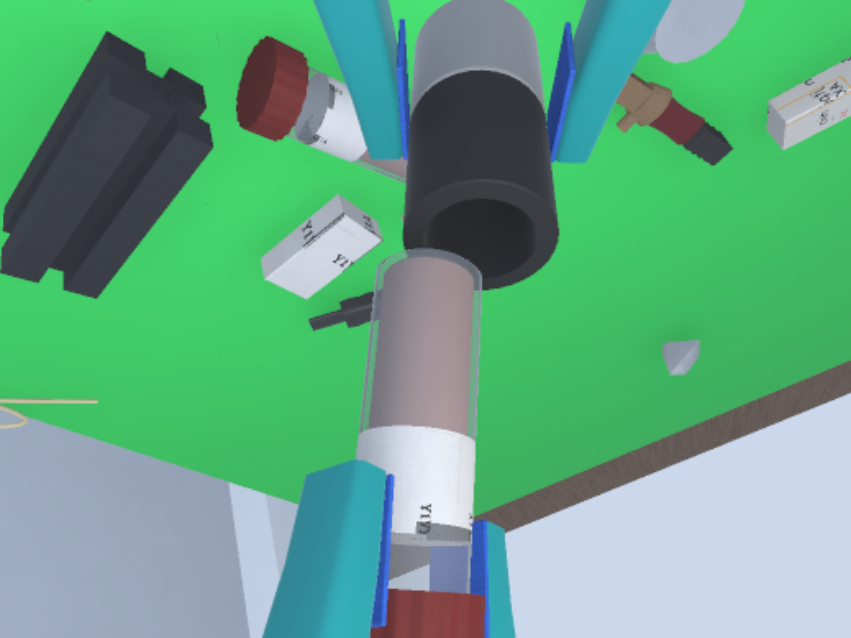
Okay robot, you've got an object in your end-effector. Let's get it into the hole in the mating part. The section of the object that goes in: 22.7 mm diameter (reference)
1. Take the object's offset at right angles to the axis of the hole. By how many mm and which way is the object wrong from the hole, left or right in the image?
10.7 mm left
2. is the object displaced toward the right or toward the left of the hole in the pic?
toward the left
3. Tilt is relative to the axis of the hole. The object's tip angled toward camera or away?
toward
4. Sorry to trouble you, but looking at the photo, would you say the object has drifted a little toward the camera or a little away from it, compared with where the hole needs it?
away
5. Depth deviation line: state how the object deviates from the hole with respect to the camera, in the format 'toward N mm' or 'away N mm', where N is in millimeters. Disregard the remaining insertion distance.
away 6.9 mm
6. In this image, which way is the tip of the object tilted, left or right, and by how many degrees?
Right, 2.7 degrees
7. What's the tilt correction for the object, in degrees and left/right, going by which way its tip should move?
2.7° left
